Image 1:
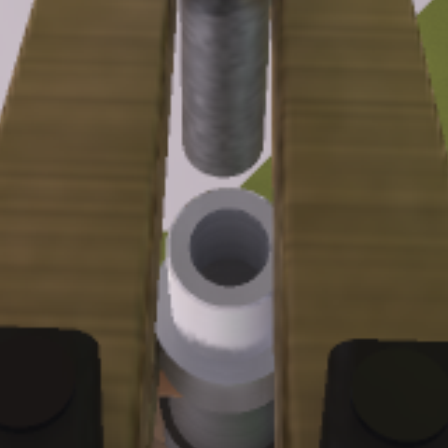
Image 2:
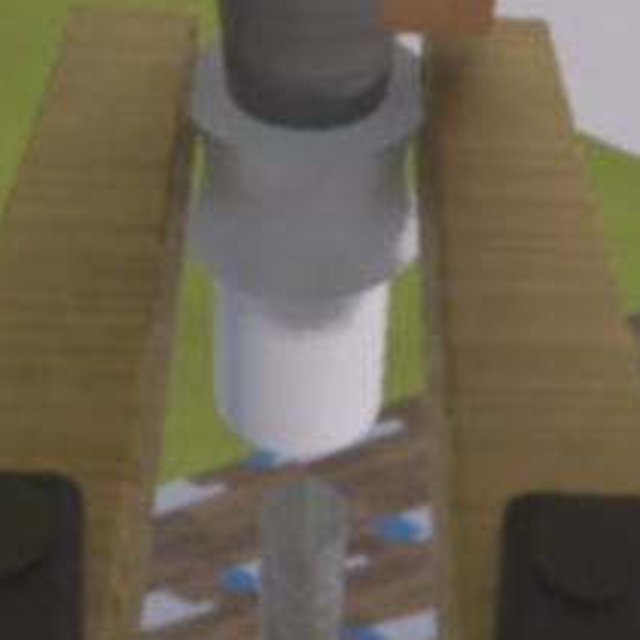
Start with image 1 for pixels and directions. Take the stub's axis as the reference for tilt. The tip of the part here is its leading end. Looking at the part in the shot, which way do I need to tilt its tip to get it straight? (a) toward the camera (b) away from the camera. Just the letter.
b

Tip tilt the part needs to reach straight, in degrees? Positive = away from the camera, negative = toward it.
+7°

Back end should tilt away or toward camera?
toward

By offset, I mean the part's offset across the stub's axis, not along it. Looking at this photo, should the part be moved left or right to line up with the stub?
It should be moved left.

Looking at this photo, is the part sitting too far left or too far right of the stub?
It's sitting too far right.

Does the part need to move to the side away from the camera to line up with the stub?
Yes

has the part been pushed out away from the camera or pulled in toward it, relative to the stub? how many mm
pulled in toward the camera, 1.1 mm

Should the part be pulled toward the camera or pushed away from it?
pushed
